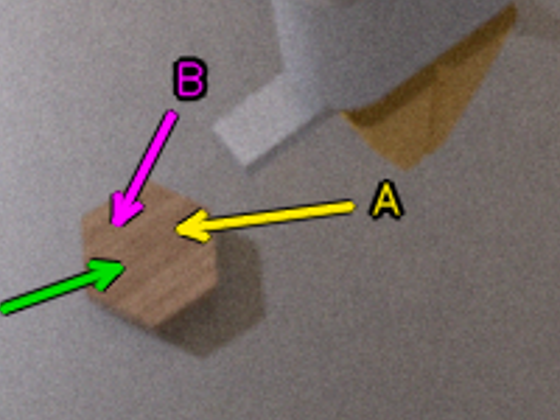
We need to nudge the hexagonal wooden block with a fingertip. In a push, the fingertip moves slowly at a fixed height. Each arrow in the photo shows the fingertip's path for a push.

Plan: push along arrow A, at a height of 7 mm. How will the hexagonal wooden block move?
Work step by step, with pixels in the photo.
The push goes from [350, 206] to [181, 229].
In the photo, it goes mostly left.
The center of mass is at [149, 256].
The push's line passes above the center of mass.
Pushing left, above the center of mass, turns it counterclockwise.
Answer: It slides, and turns counterclockwise by about 30° (seen from above).
